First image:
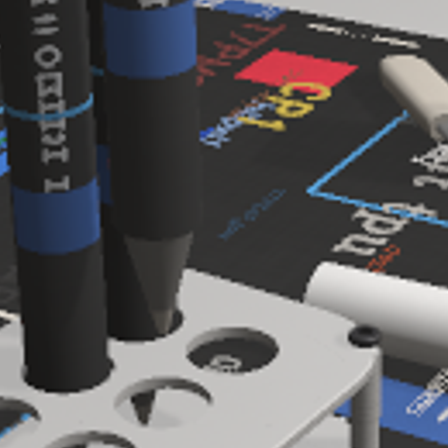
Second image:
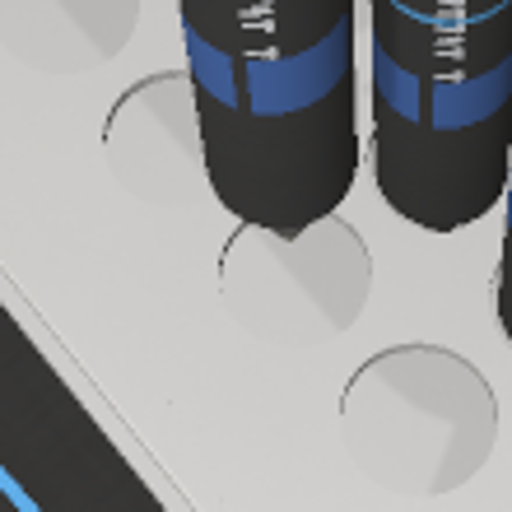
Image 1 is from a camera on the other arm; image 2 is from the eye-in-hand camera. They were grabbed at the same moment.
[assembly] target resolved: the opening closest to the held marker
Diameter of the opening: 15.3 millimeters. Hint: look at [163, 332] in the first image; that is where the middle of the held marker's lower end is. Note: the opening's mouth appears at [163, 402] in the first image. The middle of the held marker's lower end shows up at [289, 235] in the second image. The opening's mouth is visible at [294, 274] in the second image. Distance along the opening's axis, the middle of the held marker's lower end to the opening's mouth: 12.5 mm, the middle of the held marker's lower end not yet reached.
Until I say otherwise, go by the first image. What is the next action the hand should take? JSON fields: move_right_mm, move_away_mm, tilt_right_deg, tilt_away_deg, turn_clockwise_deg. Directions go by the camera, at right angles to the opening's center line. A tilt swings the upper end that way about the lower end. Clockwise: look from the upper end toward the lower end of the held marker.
{"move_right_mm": -0.6, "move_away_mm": 0.0, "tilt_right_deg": 0, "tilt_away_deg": 0, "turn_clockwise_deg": 0}
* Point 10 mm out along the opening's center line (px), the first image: [160, 346]
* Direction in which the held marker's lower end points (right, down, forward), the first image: [0.03, 0.88, 0.47]
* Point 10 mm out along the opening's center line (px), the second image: [291, 238]
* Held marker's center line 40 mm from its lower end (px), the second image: [272, 62]
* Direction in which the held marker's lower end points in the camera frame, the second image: [0.07, 0.45, 0.89]
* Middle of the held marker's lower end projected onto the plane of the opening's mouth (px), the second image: [293, 279]
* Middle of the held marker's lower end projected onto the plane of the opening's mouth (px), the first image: [166, 401]
